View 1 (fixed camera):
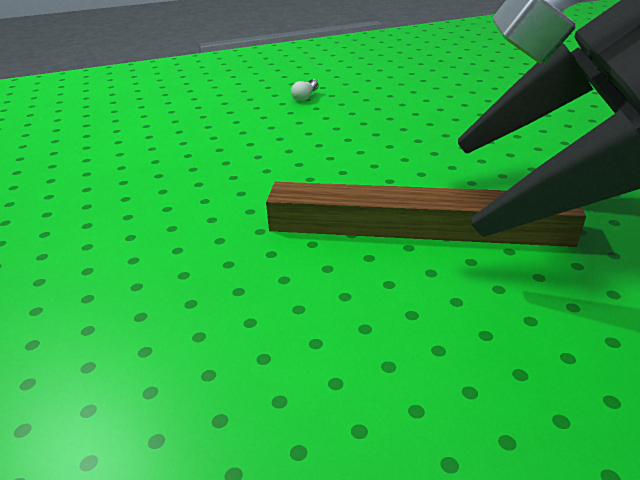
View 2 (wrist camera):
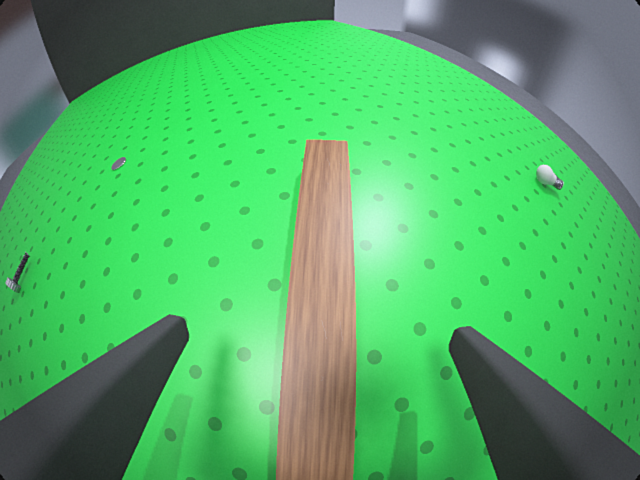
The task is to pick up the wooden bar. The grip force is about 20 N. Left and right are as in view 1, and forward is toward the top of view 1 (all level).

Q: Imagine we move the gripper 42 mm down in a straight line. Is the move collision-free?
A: No.
